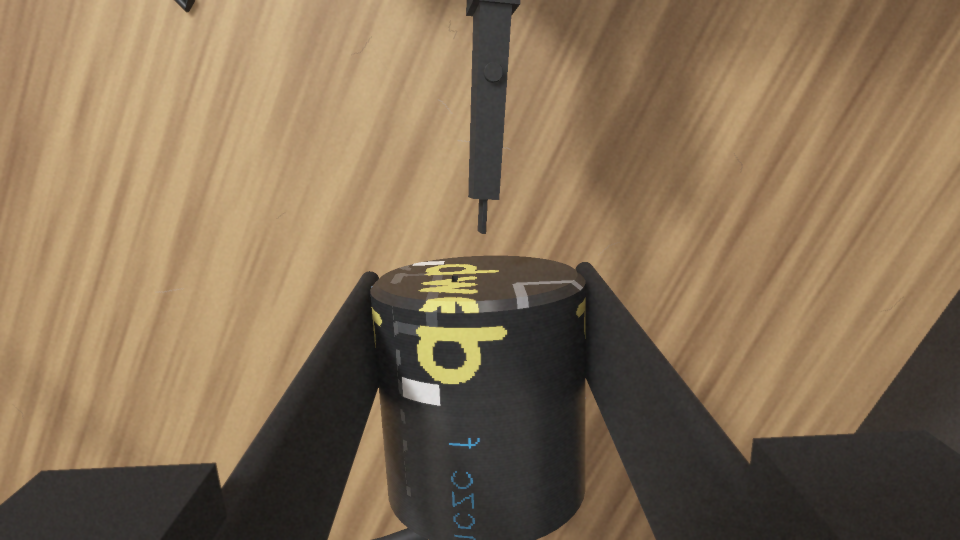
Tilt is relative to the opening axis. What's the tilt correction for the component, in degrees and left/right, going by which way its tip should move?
5° right

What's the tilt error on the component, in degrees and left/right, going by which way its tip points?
5° left

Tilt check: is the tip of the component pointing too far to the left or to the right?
left

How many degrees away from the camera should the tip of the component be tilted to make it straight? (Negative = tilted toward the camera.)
2°

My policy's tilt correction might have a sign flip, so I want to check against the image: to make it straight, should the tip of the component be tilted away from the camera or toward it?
The tip should be tilted away from the camera.

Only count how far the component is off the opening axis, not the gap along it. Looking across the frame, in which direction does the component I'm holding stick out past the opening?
To the right.

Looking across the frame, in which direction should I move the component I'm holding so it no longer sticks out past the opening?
To the left.

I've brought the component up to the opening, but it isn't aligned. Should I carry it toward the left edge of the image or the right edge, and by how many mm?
The left edge, 5 mm

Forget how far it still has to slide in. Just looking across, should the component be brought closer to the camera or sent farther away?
closer

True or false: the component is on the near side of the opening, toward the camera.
False

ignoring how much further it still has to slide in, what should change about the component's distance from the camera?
make it closer
